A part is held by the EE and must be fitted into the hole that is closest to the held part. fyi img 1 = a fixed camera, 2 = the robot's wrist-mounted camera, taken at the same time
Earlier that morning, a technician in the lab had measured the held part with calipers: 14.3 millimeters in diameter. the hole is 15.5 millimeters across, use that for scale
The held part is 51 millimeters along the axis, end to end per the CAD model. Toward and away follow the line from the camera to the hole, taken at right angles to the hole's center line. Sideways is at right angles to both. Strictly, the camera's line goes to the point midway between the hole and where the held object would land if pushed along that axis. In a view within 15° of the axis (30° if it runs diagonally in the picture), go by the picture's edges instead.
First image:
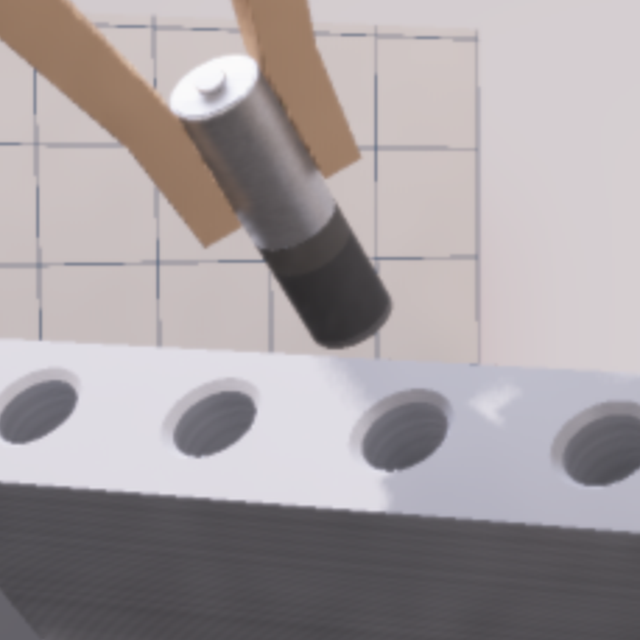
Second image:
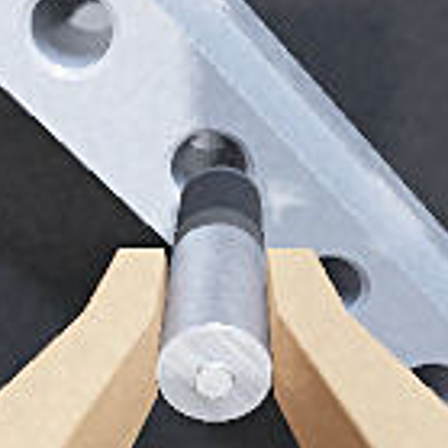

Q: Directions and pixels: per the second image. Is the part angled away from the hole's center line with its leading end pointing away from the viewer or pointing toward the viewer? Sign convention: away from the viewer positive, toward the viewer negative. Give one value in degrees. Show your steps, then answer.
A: Leading end at (220, 203)
50 mm back along its center line: (213, 376)
If it were straight, that would be at (222, 387)
The difference has a component of 10.8 px toward the viewer
At about 6.57 px/mm, that's 10.8 / 6.57 = 1.6 mm
Its back end leans asin(1.6 / 50) = 2° that way, so its leading end points away from the viewer
Answer: +2
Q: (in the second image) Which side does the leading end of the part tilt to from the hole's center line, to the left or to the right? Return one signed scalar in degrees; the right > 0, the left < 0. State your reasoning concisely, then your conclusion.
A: Leading end at (220, 203)
50 mm back along its center line: (213, 376)
If it were straight, that would be at (222, 387)
The difference has a component of 8.8 px to the left
At about 8.25 px/mm, that's 8.8 / 8.25 = 1.1 mm
Its back end leans asin(1.1 / 50) = 1° that way, so its leading end points to the right
Answer: +1
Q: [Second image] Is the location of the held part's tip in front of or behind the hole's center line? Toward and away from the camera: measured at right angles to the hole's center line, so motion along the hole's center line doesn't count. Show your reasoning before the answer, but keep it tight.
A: The second image: leading end at (220, 203), hole at (208, 171)
The first image: leading end at (352, 318), hole at (401, 430)
Let g be the gap along the axis, d the offset away from the second image's camera, and s the offset to the right in the second image
s ≈ 2.3 mm
In the second image it looks 5.5 mm out along the axis: 0.41 g + 0.91 d - 0.01 s = 5.5
In the first image it looks 19.6 mm out along the axis: 0.75 g - 0.67 d + 0.04 s = 19.6
Solving: g = 22.4 mm, d = -4.0 mm
Answer: in front
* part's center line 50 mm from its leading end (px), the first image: (213, 85)
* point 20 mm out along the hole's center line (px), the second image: (207, 217)
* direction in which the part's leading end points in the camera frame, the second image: [0.02, -0.43, 0.90]
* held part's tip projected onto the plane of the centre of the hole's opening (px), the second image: (219, 152)
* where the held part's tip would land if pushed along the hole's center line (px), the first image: (403, 409)
